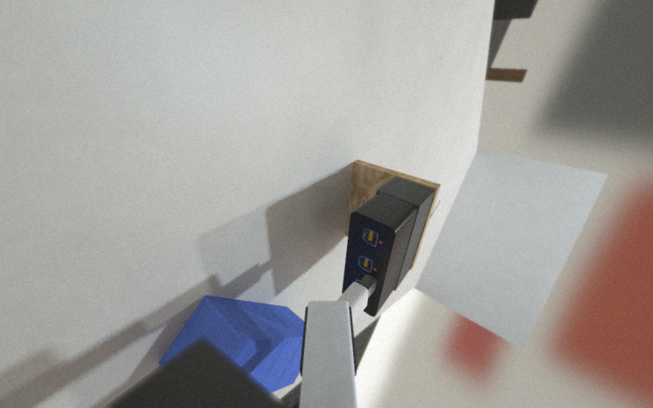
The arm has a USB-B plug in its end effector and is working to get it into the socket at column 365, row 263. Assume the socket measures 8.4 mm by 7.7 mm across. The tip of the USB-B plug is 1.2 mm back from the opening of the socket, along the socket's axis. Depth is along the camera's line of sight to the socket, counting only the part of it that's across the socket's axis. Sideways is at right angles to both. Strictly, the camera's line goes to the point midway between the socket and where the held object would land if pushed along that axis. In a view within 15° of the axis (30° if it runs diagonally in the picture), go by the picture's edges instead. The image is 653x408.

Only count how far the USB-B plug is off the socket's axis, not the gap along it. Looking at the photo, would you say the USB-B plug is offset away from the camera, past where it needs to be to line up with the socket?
Yes
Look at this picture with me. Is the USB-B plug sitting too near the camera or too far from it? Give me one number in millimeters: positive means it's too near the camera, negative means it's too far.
-6.3 mm
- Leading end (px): (371, 280)
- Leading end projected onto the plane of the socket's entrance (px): (372, 279)
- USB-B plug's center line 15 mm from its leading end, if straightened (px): (357, 297)
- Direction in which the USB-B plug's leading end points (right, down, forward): [0.63, -0.38, 0.68]
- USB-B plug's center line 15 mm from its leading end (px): (357, 297)
